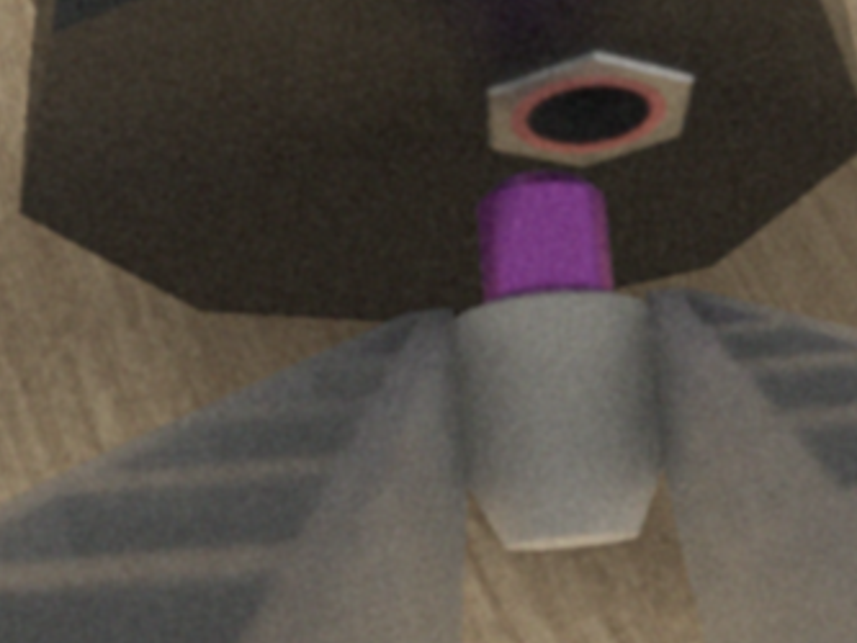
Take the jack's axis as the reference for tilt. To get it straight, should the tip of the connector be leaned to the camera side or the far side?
Lean it 7° to the far side.

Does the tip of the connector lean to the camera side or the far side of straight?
It leans to the camera side, by 7°.

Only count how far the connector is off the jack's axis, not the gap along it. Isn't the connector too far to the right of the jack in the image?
No

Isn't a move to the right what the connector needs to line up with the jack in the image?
Yes

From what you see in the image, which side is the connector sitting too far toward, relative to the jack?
The left
